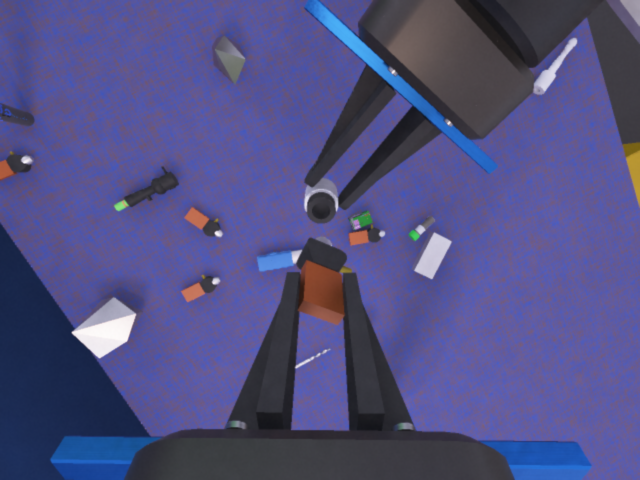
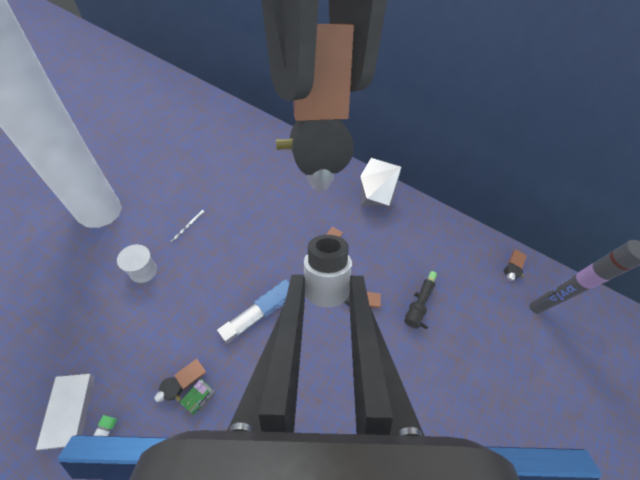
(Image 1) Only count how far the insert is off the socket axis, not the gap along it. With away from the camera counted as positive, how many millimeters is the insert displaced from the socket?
5.0 mm
